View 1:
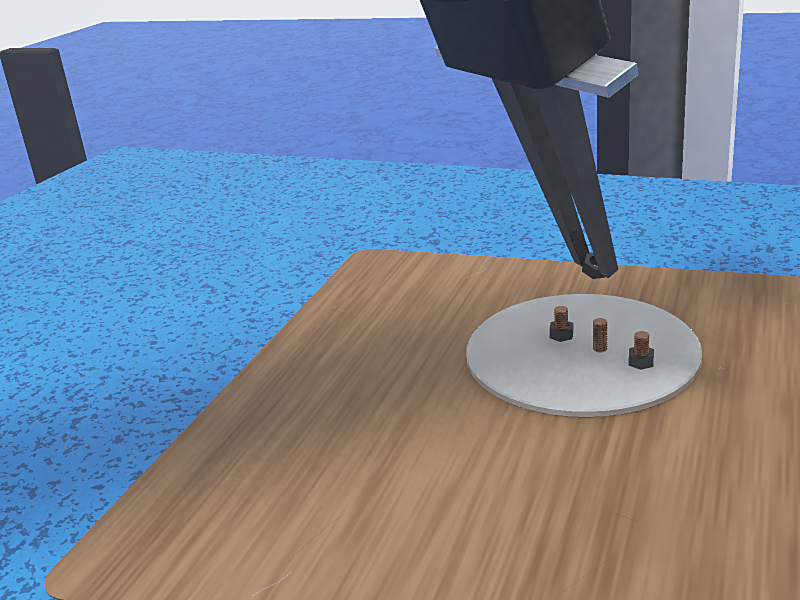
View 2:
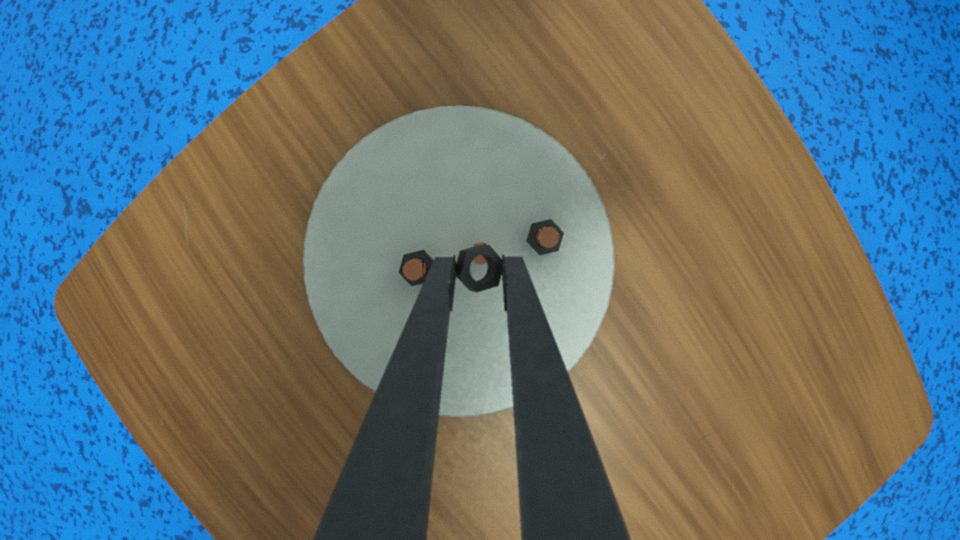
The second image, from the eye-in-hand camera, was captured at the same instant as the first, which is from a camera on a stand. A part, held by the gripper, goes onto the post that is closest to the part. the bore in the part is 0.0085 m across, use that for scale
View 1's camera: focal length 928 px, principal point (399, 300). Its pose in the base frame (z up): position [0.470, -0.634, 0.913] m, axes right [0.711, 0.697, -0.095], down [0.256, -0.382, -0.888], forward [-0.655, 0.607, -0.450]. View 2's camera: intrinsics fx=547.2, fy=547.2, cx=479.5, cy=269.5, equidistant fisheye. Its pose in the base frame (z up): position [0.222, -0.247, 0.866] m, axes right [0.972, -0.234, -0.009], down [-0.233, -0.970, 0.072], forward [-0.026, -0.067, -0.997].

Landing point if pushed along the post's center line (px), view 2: (476, 261)

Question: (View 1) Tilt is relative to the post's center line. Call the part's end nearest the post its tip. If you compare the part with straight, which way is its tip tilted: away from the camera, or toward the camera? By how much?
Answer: Away from the camera, 17 degrees
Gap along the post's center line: 31.1 mm
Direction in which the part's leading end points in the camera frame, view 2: [-0.37, -0.07, 0.93]
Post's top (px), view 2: (480, 253)
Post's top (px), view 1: (600, 321)

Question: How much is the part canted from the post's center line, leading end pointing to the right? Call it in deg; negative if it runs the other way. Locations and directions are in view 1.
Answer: -15

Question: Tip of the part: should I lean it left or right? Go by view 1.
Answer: Right.
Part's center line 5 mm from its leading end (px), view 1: (596, 263)
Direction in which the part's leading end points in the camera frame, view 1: [-0.11, 0.69, 0.71]
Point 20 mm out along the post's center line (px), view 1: (600, 288)

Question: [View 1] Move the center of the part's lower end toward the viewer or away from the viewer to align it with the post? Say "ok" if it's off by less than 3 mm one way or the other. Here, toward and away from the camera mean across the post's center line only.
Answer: ok

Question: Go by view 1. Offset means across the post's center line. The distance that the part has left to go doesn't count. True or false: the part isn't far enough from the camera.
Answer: True
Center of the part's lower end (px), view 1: (594, 270)
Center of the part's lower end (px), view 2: (474, 267)
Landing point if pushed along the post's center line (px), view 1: (594, 321)
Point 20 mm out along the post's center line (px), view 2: (480, 256)
